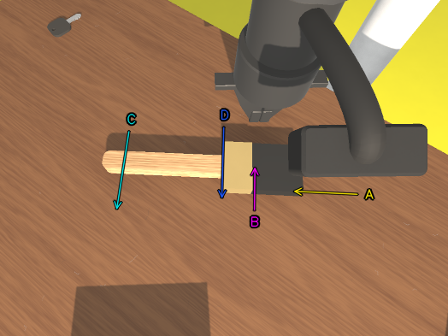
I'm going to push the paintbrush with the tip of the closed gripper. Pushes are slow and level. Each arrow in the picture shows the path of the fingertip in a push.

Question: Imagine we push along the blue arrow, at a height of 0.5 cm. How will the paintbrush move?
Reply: It slides, and turns clockwise by about 25° (seen from above).
